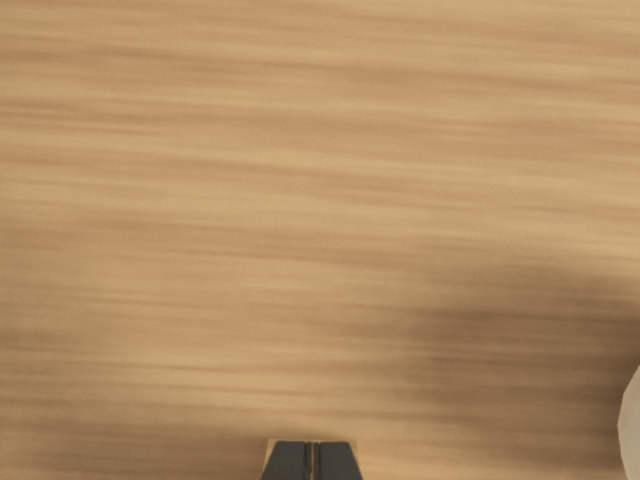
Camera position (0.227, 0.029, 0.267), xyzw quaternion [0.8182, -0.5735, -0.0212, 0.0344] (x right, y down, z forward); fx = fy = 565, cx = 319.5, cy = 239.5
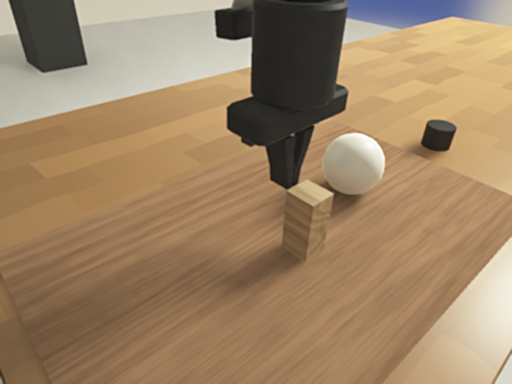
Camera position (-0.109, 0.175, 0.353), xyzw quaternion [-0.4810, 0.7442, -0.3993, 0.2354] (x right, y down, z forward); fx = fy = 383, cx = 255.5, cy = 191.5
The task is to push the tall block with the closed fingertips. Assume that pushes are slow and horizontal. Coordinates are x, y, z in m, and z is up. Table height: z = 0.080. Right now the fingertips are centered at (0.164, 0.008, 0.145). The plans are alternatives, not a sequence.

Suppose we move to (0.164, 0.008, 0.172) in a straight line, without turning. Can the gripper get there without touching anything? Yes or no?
Yes

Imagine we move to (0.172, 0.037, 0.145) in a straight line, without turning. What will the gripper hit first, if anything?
Nothing
